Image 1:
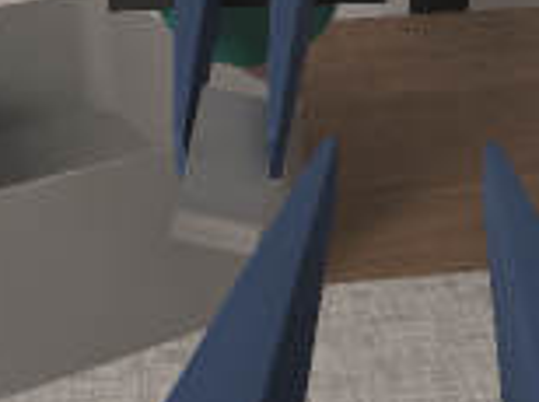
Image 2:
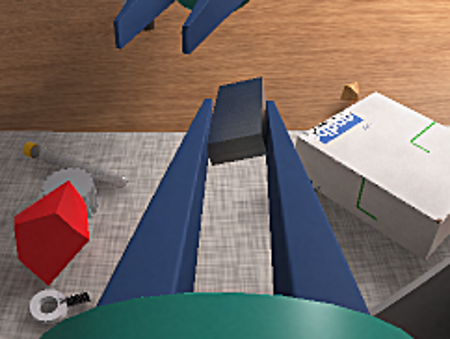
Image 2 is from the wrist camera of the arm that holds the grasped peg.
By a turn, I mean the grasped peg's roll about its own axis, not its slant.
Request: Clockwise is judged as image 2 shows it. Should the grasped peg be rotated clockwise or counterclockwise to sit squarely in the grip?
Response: clockwise
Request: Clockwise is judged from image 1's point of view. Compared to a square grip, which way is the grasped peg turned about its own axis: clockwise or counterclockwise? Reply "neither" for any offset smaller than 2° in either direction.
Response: clockwise
